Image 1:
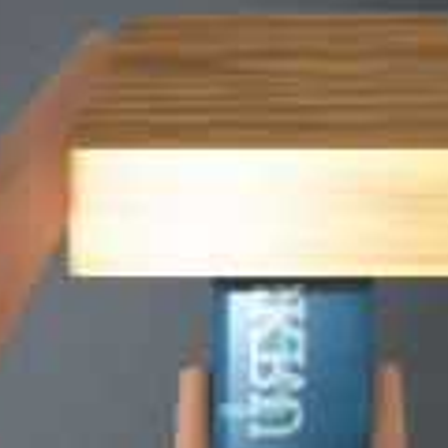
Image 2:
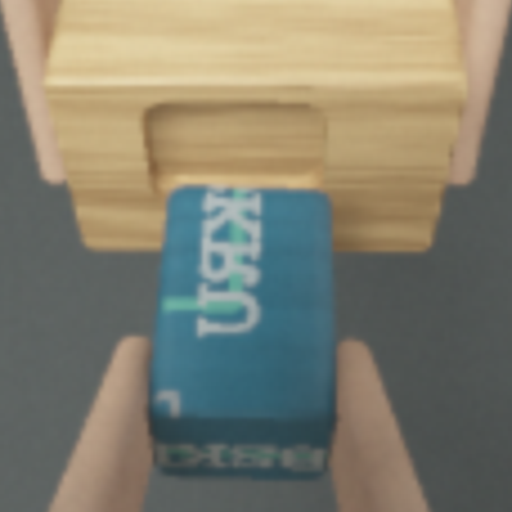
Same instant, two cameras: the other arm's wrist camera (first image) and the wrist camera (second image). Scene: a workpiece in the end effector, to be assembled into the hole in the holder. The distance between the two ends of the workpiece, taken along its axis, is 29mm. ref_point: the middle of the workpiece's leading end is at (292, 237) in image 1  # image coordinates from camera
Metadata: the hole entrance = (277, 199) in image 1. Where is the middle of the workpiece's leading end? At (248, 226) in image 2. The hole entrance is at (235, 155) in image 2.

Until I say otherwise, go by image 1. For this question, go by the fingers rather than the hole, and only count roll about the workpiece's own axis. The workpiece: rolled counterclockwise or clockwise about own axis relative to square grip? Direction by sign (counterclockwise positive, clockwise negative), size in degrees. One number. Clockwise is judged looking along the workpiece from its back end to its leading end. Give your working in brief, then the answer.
Across its leading end, its midline runs from (221, 237) to (361, 236)
Square in the fingers, that would run from (221, 237) to (361, 236)
So it's rolled about 0°
=> 0

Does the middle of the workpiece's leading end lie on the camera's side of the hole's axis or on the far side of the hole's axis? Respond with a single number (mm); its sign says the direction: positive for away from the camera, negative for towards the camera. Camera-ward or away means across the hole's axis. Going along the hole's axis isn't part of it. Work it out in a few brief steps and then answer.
Image 1: leading end at (292, 237), hole at (277, 199)
Image 2: leading end at (248, 226), hole at (235, 155)
Let g be the gap along the axis, d the offset away from image 1's camera, and s the offset to the right in image 1
s ≈ 2.0 mm
In image 1 it looks 4.9 mm out along the axis: 0.85 g - 0.52 d = 4.9
In image 2 it looks 9.4 mm out along the axis: 0.83 g + 0.56 d - 0.01 s = 9.4
Solving: g = 8.4 mm, d = 4.3 mm
=> 4.3

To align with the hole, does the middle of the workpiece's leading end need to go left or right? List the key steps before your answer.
Leading end at (292, 237), hole at (277, 199)
Gap along the axis ≈ 8.4 mm
Pushed straight in, it lands at (292, 180)
Its miss has a component of 14.2 px right
Scale that way ≈ 7.21 px/mm
Offset = 14.2 / 7.21 = 2.0 mm
=> left

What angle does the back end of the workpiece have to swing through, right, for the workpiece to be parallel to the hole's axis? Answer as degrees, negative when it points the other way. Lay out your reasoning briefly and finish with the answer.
Leading end at (292, 237)
20 mm back along its center line: (290, 370)
If it were straight, that would be at (292, 369)
The difference has a component of 1.6 px left
At about 6.95 px/mm, that's 1.6 / 6.95 = 0.2 mm
Its back end leans asin(0.2 / 20) = 1° that way, so its leading end points right
=> 1

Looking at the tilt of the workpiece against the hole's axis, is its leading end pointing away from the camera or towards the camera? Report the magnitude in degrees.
0°
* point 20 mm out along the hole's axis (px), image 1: (278, 337)
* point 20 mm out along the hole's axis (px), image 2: (231, 290)
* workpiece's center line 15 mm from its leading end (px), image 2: (245, 331)
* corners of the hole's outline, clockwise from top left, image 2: (137, 101), (329, 102), (321, 203), (153, 202)
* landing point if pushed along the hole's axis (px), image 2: (249, 173)

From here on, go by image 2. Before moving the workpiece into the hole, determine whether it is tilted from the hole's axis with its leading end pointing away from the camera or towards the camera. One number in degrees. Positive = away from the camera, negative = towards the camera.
0

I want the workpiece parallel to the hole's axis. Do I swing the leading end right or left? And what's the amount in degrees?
1° left
